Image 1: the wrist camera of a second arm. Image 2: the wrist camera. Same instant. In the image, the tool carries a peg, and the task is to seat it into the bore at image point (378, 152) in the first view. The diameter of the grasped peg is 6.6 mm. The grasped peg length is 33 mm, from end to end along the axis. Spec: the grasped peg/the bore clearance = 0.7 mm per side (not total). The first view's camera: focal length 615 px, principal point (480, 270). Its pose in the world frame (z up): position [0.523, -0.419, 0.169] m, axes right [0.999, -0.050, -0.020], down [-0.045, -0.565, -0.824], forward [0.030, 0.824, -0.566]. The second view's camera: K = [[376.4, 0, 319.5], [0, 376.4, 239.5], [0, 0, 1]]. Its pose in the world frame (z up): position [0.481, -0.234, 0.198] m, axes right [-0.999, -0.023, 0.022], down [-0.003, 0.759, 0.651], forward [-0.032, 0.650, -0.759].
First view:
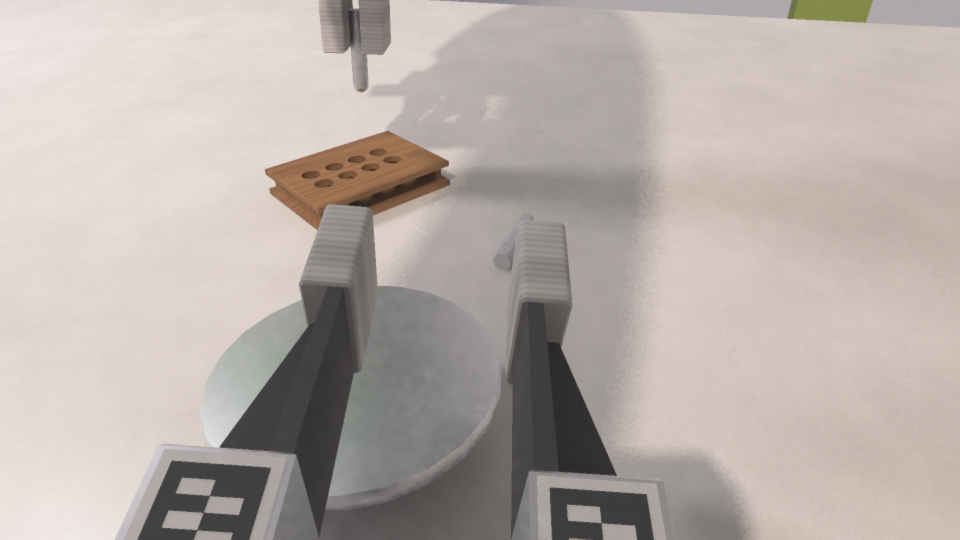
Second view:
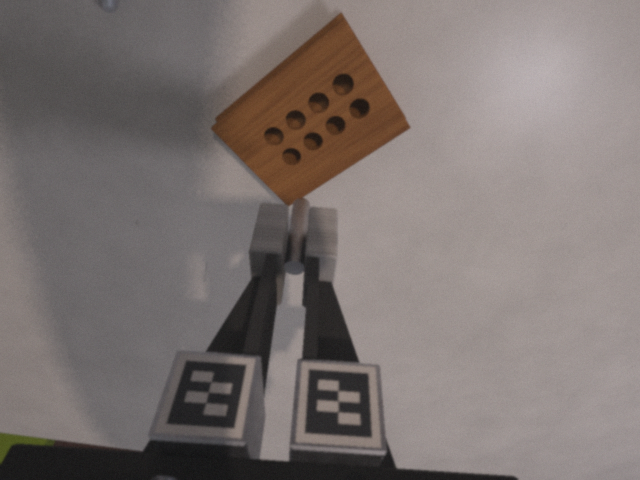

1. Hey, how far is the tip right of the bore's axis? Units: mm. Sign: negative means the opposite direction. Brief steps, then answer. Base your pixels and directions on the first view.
Tip at (361, 91), bore at (378, 152)
Gap along the axis ≈ 26.2 mm
Pushed straight in, it lands at (368, 148)
Its miss has a component of 9.0 px left
Scale that way ≈ 2.23 px/mm
Offset = 9.0 / 2.23 = 4.0 mm
Answer: -4.0
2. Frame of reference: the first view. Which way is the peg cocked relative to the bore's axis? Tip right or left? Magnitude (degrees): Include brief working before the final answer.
Tip at (361, 91)
30 mm back along its center line: (356, 17)
If it were straight, that would be at (351, 18)
The difference has a component of 5.1 px right
At about 2.5 px/mm, that's 5.1 / 2.5 = 2.0 mm
Its rear end leans asin(2.0 / 30) = 4° that way, so its tip points left
Answer: Left, 4°
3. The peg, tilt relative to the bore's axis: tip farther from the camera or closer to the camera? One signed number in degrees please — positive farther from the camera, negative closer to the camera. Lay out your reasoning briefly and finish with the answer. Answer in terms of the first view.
Tip at (361, 91)
30 mm back along its center line: (356, 17)
If it were straight, that would be at (351, 18)
The difference has a component of 0.9 px farther from the camera
At about 0.55 px/mm, that's 0.9 / 0.55 = 1.6 mm
Its rear end leans asin(1.6 / 30) = 3° that way, so its tip points closer to the camera
Answer: -3
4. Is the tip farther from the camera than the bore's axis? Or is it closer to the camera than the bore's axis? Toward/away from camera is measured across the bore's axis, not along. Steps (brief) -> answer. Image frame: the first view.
The first view: tip at (361, 91), bore at (378, 152)
The second view: tip at (302, 201), bore at (291, 156)
Let g be the gap along the axis, d the offset away from the first view's camera, and s the offset to the right in the first view
s ≈ -4.0 mm
In the first view it looks 26.1 mm out along the axis: 0.92 g + 0.39 d = 26.1
In the second view it looks 15.8 mm out along the axis: 0.47 g + 0.86 d + 0.2 s = 15.8
Solving: g = 26.3 mm, d = 4.9 mm
Answer: Farther
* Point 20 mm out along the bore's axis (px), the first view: (373, 109)
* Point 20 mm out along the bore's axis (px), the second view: (289, 182)
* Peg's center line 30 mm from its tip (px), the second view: (295, 260)
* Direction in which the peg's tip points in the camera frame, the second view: [0.04, -0.70, 0.72]
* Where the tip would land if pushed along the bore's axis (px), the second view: (302, 165)
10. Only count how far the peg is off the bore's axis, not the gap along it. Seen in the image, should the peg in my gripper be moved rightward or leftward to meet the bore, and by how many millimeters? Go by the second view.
Leftward, 4.9 mm
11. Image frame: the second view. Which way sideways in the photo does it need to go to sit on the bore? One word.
left
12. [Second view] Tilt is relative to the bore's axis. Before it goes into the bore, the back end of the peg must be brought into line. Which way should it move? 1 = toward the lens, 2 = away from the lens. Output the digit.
1
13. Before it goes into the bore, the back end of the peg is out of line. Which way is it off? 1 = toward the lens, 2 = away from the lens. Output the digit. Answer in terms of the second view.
2
